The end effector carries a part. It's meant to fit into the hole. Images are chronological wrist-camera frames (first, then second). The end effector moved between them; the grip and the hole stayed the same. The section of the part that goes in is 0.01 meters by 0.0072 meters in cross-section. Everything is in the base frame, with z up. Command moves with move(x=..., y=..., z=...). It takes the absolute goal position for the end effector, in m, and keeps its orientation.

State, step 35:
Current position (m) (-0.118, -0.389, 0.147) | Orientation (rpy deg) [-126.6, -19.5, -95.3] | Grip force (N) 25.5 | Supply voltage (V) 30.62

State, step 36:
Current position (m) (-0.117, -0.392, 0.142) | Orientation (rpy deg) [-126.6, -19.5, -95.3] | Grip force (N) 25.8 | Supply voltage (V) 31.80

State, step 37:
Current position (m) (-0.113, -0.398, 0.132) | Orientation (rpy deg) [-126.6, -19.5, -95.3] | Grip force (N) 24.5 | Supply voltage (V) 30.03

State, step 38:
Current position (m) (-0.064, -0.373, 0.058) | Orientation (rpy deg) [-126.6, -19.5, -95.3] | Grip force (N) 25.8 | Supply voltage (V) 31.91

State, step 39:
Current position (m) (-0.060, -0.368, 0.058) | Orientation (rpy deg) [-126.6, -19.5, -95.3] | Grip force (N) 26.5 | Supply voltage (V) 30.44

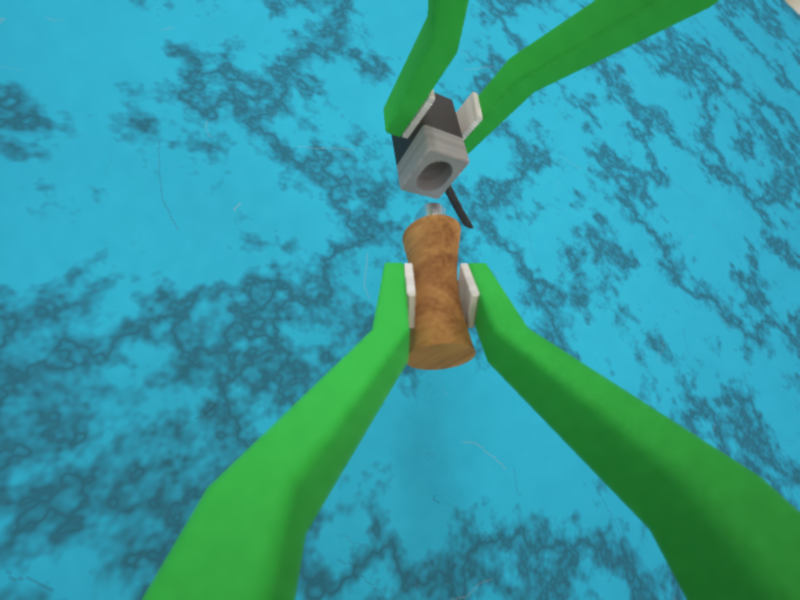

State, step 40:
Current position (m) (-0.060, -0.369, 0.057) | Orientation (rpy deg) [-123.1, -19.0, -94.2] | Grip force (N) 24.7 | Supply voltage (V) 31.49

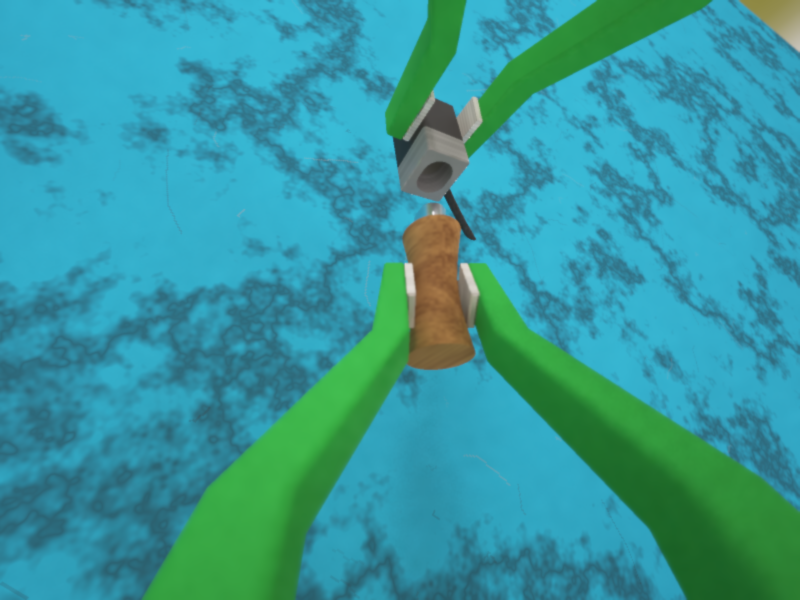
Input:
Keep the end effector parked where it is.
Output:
move(x=-0.060, y=-0.369, z=0.057)

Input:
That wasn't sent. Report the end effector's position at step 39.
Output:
(-0.060, -0.368, 0.058)
